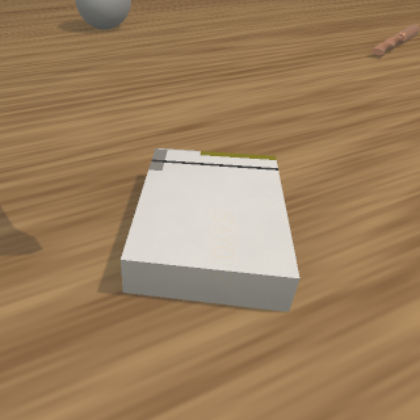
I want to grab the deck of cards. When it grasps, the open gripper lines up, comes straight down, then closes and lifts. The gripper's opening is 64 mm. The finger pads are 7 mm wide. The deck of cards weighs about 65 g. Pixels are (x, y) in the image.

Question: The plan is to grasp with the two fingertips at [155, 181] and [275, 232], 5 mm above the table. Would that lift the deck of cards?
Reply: No.
